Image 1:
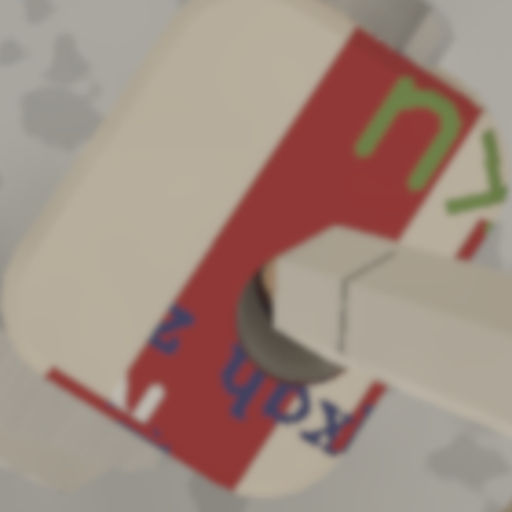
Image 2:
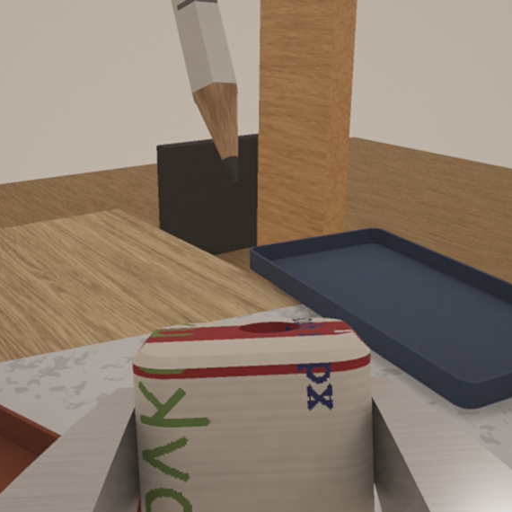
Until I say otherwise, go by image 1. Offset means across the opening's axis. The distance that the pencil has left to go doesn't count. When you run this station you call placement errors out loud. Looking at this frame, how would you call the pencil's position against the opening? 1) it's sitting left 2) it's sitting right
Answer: 1
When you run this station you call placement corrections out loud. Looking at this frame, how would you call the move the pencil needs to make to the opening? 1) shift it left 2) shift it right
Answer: 2
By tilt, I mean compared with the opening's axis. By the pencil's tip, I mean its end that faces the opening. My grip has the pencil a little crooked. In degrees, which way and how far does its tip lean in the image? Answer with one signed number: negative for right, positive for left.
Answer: 18°
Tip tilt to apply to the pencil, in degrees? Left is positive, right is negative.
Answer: -18°
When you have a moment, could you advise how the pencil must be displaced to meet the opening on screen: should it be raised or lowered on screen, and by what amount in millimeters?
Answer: Lowered, 7.6 mm
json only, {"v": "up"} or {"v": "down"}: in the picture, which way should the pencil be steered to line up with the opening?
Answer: {"v": "down"}
